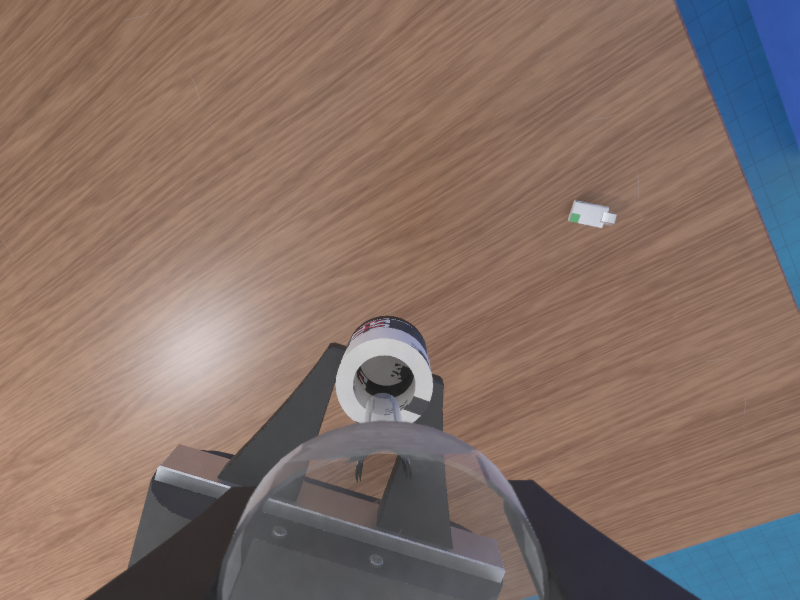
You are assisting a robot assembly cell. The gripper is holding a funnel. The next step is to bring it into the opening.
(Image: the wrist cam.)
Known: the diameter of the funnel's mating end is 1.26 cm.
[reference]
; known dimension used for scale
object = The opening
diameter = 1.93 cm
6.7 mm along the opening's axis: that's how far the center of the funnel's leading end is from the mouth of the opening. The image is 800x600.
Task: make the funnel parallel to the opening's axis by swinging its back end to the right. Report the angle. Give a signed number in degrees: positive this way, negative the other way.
-2
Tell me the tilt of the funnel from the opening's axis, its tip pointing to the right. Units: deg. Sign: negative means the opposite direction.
-2
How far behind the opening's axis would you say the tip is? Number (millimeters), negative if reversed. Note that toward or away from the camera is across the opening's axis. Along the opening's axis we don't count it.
4.9
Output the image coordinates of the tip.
[382, 409]
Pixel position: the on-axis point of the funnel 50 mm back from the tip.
[383, 500]
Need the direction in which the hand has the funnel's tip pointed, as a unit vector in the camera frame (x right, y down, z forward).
[-0.04, -0.16, 0.99]
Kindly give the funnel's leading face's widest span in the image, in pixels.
34 px
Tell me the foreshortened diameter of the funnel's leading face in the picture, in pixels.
32 px
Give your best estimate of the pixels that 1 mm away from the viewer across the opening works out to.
3.1
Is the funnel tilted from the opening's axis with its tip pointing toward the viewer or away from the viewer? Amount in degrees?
Away, 1°
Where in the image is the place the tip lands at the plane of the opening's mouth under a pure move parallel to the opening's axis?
[383, 400]
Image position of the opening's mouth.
[384, 385]
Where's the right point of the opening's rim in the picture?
[415, 388]
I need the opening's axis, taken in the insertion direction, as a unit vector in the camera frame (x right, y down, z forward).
[0.00, -0.18, 0.98]
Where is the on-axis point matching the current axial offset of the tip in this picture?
[383, 393]
